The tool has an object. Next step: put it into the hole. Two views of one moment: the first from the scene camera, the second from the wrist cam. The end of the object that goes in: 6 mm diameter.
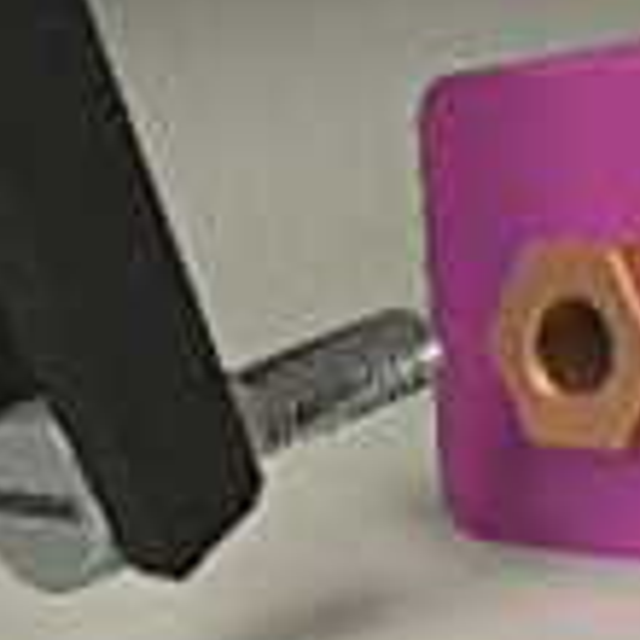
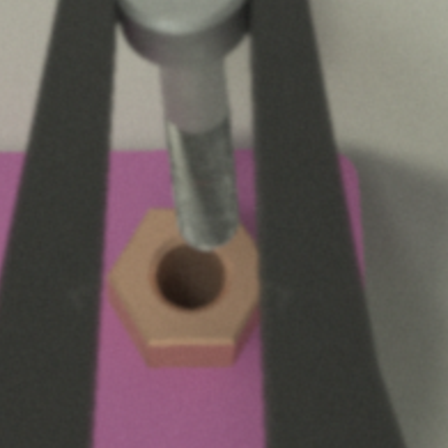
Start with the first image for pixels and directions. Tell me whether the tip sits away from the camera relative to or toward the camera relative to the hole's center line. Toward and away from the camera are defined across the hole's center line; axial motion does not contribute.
Away
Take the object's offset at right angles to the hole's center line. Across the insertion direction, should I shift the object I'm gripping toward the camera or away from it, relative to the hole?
I should shift it toward the camera.
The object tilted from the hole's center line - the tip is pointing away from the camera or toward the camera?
Away
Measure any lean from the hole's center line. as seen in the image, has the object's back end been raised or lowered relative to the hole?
it's been lowered.
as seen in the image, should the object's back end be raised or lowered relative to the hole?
it should be raised.
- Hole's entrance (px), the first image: (568, 349)
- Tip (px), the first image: (409, 347)
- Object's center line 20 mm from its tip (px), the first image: (225, 424)
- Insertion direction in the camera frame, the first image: [0.67, -0.34, 0.66]
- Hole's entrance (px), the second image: (190, 272)
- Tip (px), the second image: (208, 223)
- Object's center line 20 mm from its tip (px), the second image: (195, 100)
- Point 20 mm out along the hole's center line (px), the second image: (192, 173)
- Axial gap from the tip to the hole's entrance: 16 mm
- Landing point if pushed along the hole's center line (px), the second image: (206, 299)
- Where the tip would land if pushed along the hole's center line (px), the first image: (549, 309)
